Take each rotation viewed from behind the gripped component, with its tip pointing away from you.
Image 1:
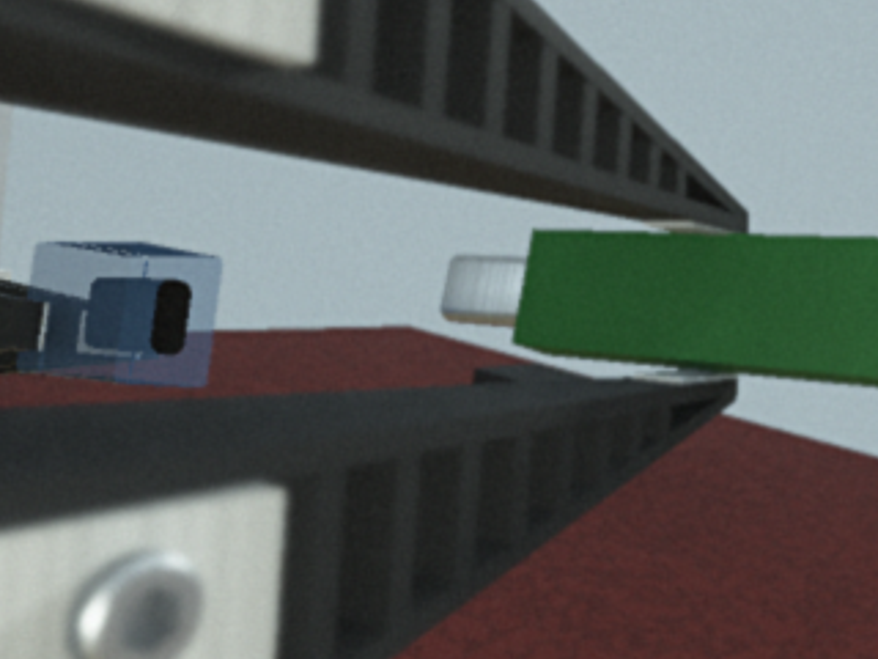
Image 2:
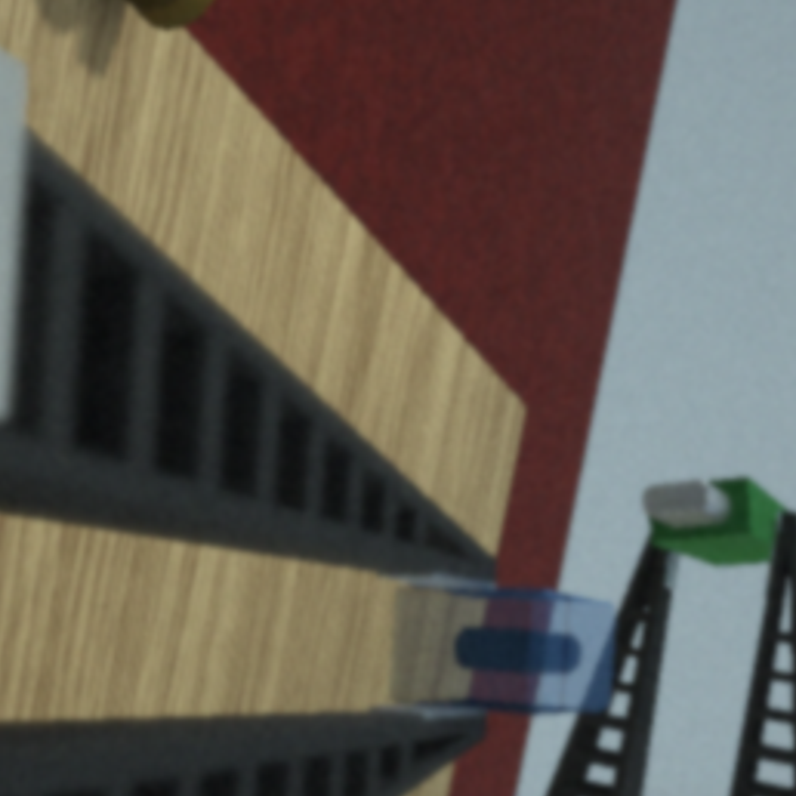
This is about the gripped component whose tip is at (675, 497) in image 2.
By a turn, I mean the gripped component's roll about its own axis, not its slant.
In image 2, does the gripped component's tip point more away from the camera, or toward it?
toward

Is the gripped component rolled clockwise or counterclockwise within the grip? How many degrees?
clockwise, 12°
